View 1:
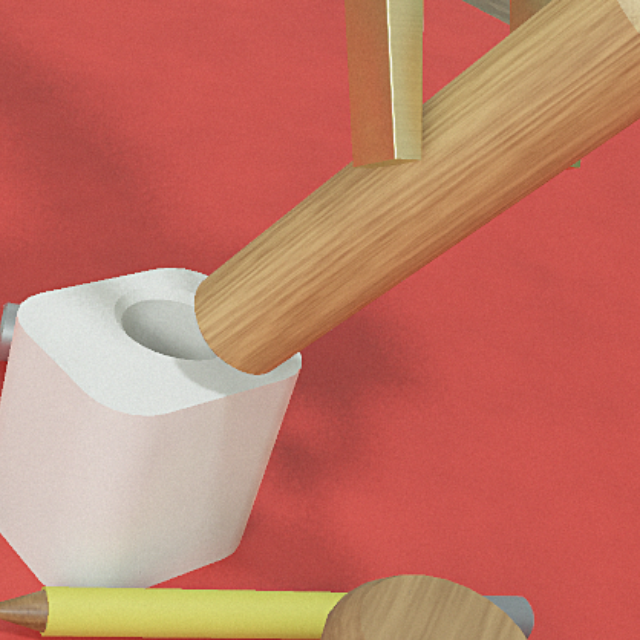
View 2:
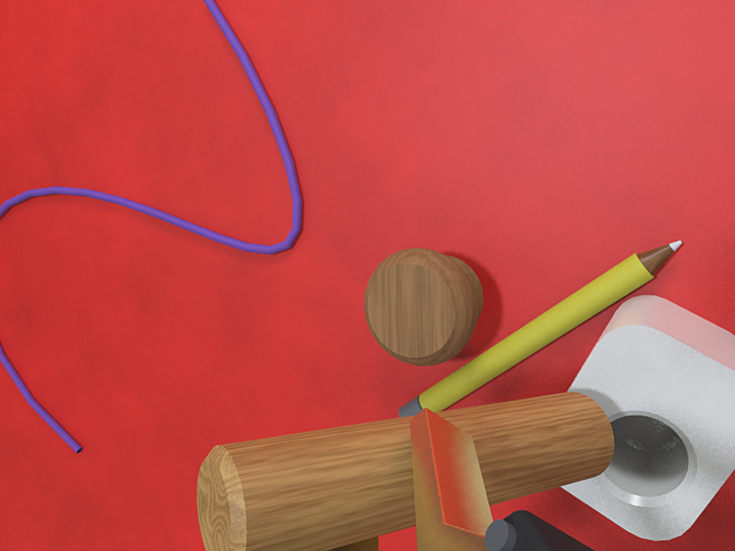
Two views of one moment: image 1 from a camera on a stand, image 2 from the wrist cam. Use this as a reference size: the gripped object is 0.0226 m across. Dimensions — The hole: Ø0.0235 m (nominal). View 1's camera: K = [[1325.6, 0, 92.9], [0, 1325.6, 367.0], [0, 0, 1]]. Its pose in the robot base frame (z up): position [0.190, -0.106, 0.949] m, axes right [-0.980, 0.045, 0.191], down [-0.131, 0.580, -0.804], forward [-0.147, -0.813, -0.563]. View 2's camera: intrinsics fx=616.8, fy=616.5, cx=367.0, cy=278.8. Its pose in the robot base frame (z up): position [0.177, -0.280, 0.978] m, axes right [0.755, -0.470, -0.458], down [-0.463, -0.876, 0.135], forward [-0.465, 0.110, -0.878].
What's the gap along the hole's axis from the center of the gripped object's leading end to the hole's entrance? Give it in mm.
9.3 mm
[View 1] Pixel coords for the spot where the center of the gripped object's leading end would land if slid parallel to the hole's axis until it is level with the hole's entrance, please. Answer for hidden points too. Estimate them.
(221, 366)
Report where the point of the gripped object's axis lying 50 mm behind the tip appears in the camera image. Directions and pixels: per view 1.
(414, 194)
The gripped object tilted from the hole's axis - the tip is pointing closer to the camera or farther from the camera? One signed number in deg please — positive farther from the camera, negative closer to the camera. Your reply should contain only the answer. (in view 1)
14
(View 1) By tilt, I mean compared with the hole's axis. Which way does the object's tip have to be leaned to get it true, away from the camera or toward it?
Toward
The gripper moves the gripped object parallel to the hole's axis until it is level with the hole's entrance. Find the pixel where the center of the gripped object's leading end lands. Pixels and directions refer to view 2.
(587, 421)
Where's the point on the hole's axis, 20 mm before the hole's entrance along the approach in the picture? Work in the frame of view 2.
(634, 490)
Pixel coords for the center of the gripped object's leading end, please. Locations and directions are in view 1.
(232, 328)
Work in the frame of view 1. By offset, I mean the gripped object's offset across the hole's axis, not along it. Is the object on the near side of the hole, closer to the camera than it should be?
Yes
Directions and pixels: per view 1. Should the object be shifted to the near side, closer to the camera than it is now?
No
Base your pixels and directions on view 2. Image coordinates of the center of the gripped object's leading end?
(582, 433)
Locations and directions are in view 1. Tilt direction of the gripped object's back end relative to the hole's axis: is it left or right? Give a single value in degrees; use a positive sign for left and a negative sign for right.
-27
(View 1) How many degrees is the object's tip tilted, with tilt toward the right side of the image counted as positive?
-27°
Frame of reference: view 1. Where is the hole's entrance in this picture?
(177, 322)
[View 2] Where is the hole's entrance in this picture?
(640, 459)
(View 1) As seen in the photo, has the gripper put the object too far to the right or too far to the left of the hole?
It has put it too far to the right.
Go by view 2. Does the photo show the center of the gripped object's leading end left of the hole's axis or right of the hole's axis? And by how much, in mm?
left, 15.6 mm
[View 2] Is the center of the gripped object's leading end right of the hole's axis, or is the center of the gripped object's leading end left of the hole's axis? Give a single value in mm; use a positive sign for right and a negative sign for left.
-15.6
